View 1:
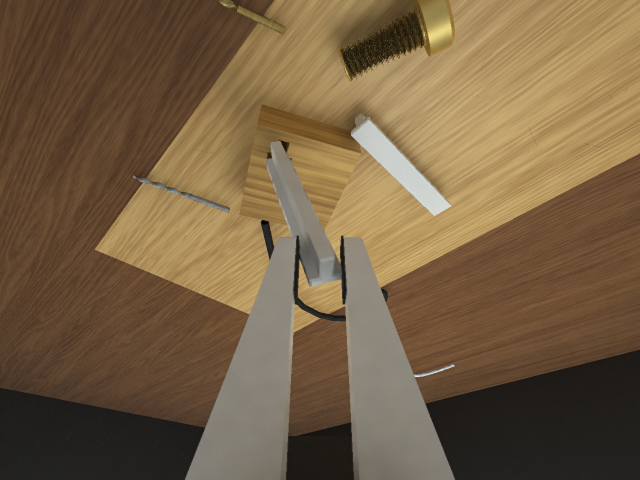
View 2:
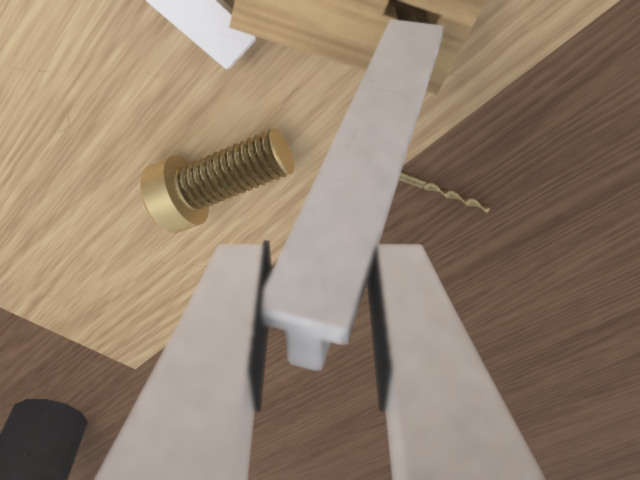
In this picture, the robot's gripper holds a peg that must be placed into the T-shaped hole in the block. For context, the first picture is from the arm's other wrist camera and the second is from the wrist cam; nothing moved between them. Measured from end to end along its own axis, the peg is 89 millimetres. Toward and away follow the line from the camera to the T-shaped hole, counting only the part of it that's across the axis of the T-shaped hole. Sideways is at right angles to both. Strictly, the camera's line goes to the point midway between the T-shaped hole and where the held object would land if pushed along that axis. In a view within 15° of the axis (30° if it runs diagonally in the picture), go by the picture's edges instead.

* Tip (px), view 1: (276, 152)
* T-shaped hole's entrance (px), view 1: (281, 152)
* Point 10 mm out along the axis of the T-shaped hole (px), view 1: (279, 162)
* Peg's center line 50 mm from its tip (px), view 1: (299, 206)
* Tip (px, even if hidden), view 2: (414, 46)
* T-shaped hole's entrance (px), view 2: (404, 33)
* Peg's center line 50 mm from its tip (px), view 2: (367, 172)
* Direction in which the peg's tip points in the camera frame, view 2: [0.29, -0.71, 0.64]
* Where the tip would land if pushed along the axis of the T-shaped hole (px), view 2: (412, 41)
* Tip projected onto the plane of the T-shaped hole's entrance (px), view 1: (276, 149)

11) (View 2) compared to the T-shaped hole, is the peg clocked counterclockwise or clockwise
counterclockwise

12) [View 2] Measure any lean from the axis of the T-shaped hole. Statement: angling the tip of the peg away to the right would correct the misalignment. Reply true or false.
false

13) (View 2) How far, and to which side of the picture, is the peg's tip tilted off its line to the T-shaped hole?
17.0° to the right

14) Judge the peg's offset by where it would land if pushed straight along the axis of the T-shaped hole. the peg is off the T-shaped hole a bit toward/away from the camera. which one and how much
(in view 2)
away, 2.7 mm

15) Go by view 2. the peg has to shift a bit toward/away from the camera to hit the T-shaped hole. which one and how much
toward, 2.7 mm

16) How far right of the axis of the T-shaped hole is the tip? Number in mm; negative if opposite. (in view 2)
1.4

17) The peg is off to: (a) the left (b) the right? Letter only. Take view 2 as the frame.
b
